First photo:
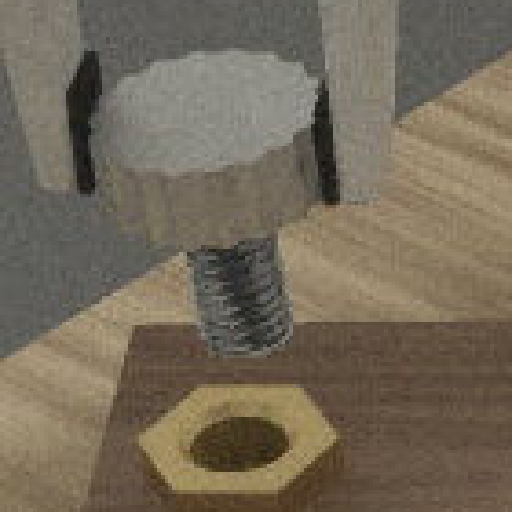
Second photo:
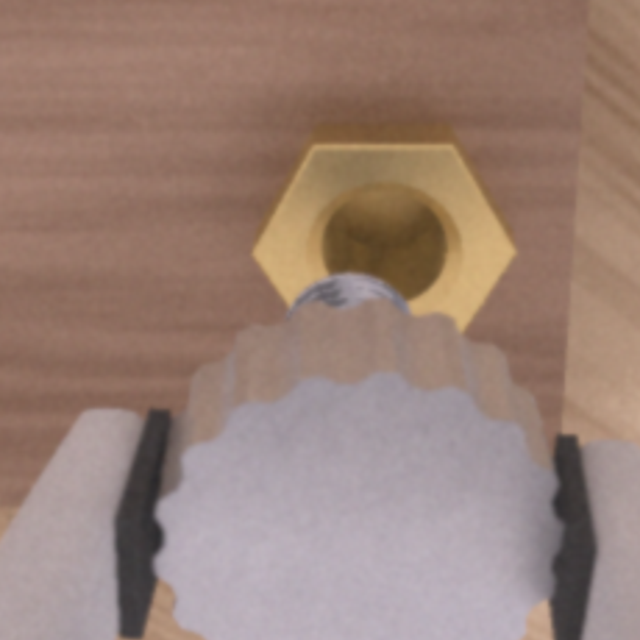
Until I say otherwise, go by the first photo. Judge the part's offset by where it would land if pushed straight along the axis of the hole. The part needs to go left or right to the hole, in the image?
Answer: Left
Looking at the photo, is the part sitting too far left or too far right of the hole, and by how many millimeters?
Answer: Too far right, 4.2 mm
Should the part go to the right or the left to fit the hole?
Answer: It should go to the left.
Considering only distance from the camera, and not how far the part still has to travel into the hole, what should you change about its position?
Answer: Move it farther from the camera
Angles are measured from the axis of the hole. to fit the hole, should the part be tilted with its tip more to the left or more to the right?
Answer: left
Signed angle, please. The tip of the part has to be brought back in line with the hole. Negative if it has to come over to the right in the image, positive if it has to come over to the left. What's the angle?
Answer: 3°
